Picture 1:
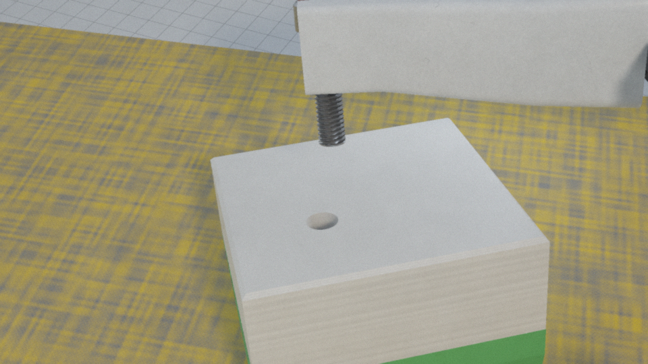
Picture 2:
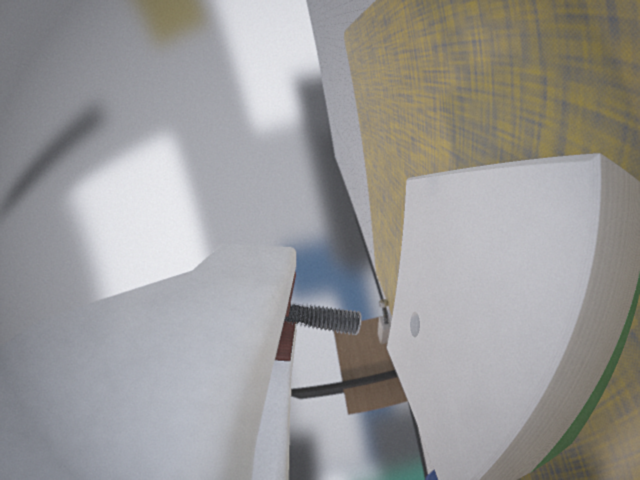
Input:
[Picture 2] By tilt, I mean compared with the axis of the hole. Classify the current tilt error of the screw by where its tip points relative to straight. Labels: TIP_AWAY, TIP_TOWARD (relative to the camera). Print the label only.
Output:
TIP_AWAY
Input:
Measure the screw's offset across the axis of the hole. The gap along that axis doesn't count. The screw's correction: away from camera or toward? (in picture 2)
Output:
Away from the camera.
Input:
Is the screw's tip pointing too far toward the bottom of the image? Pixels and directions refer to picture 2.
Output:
Yes
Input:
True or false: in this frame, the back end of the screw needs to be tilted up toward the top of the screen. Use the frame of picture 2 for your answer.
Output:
False
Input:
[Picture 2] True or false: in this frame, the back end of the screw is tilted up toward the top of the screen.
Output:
True
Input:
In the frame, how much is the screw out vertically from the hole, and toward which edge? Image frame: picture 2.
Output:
0.9 mm, toward the top edge
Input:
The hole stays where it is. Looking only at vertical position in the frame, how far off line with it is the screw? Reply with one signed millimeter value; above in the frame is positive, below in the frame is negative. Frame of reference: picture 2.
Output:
+0.9 mm
